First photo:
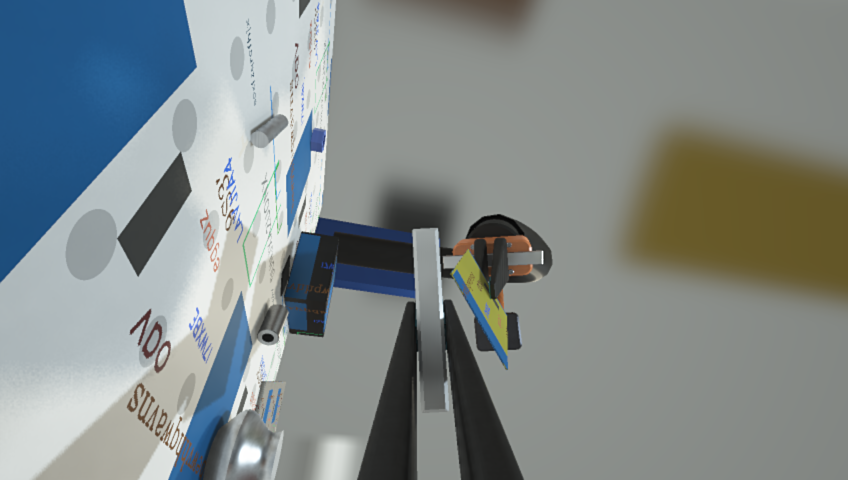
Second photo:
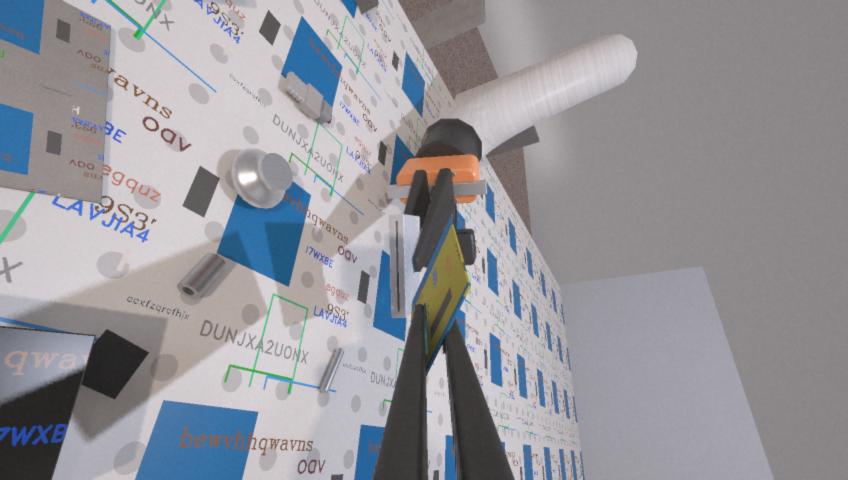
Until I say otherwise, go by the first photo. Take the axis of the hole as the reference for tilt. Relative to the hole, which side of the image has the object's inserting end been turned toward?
Left
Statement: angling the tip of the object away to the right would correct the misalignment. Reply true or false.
true
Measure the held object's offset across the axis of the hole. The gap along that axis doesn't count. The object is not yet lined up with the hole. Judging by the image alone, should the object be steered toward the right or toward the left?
Toward the left
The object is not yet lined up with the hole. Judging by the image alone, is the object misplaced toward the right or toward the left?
Toward the right
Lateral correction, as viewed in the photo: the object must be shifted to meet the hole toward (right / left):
Left
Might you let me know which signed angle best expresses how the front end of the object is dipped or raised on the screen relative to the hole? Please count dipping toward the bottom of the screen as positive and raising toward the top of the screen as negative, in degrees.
+17°
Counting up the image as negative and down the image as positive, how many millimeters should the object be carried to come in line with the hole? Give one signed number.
-3 mm
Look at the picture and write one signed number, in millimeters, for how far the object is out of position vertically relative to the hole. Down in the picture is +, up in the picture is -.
+3 mm
